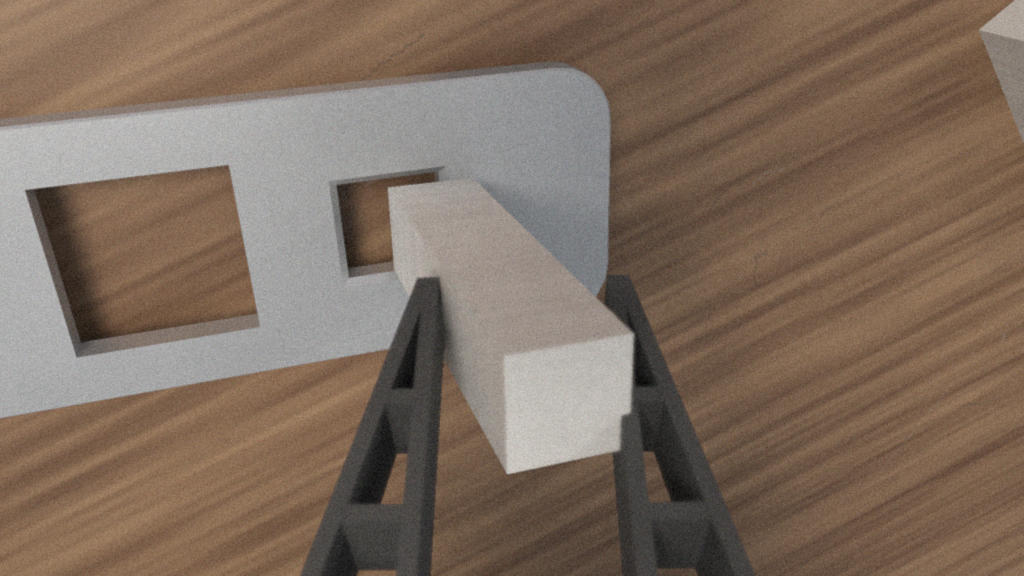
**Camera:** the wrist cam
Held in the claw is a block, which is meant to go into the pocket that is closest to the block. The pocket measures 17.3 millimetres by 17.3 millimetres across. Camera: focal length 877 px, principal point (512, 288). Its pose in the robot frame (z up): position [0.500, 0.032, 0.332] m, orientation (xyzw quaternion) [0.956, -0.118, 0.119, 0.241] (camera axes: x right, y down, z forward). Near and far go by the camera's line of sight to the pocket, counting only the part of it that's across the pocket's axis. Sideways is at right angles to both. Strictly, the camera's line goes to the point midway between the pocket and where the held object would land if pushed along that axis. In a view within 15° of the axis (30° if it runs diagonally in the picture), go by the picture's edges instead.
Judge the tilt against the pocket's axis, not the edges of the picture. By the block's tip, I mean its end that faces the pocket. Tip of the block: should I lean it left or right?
Right.
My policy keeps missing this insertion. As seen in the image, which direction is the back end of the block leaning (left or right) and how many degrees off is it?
Right, 3 degrees
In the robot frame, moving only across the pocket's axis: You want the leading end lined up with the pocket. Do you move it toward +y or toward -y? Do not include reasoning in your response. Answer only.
+y
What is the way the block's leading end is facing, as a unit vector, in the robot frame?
[-0.04, -0.05, -1.00]
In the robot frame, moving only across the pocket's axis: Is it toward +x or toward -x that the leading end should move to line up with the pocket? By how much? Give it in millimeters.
6.6 mm -x
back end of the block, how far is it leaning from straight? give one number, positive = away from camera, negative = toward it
-2°
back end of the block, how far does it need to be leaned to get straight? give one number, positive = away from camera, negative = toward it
+2°
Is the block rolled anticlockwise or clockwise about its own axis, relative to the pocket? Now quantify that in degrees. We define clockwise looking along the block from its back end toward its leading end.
2° clockwise
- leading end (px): (433, 223)
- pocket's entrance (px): (394, 228)
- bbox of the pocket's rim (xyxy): [337, 173, 447, 281]
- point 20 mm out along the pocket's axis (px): (416, 277)
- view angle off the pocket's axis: 24°
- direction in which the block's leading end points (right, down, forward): [-0.31, -0.38, 0.87]
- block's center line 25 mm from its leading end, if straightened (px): (468, 286)
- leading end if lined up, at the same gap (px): (395, 229)
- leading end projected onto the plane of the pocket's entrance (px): (432, 222)
